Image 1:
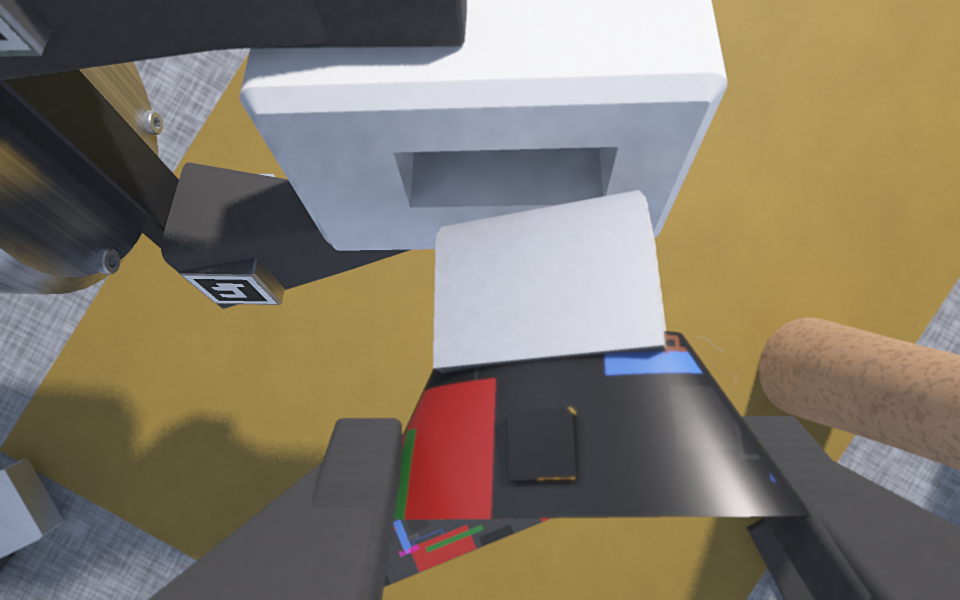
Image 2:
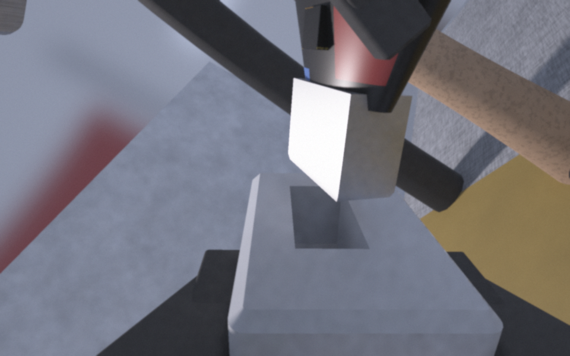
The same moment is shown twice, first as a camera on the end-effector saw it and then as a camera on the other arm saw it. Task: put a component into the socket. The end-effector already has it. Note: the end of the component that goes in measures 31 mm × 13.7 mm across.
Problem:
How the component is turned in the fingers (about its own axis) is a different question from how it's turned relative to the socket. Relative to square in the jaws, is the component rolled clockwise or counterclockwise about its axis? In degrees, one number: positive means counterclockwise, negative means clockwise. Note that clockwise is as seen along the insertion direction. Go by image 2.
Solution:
22
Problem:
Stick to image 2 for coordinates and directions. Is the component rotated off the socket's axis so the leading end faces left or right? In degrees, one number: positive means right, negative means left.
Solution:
-2
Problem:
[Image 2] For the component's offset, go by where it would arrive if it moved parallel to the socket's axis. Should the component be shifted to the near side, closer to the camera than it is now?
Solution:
Yes
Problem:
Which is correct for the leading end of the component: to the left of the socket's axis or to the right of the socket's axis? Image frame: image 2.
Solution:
right
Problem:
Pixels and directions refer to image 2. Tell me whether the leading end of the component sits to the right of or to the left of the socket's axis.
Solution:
right
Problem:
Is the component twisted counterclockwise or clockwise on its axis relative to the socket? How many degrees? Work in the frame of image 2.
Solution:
17° counterclockwise
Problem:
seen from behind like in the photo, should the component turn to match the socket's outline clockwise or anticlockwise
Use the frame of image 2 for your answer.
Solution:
clockwise
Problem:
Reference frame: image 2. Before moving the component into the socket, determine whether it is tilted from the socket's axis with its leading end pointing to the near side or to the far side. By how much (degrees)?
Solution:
1° to the near side
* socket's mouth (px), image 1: x=505, y=179
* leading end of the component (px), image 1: x=546, y=229
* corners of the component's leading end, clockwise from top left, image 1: x=441, y=226, x=639, y=190, x=648, y=231, x=472, y=259
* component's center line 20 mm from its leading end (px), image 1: x=552, y=354
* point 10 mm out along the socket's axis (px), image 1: x=505, y=236
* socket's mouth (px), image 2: x=322, y=211
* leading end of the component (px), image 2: x=333, y=175
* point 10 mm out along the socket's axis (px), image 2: x=325, y=173
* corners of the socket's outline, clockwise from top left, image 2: x=289, y=185, x=341, y=186, x=369, y=249, x=295, y=248
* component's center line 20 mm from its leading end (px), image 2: x=343, y=95
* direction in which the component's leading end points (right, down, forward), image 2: [-0.06, 0.94, 0.35]
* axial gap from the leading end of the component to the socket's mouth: 7.1 mm
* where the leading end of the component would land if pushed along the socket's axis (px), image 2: x=331, y=201
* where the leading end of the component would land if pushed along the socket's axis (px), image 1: x=544, y=190
